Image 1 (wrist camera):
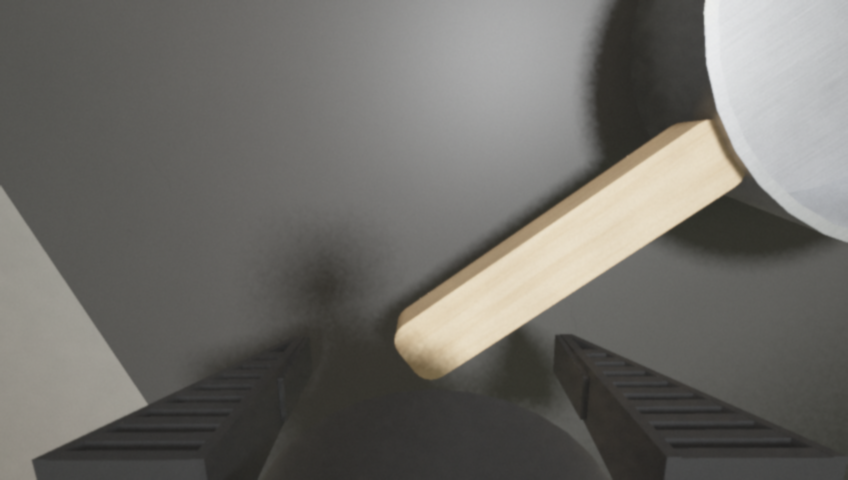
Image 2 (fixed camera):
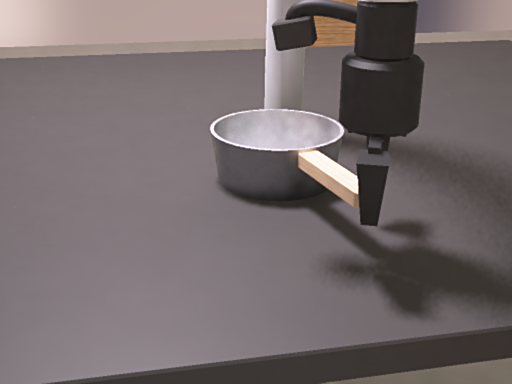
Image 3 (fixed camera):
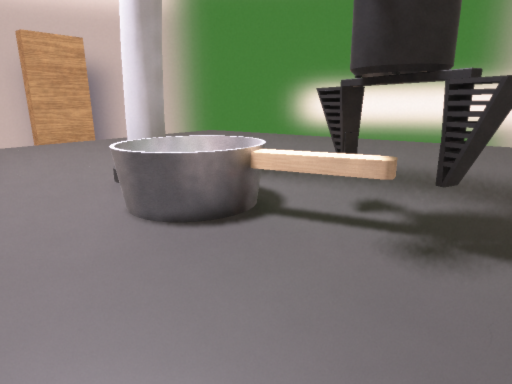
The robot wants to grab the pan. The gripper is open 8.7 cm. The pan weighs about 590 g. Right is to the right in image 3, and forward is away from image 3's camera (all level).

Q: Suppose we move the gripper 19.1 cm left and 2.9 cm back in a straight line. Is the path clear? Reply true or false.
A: false
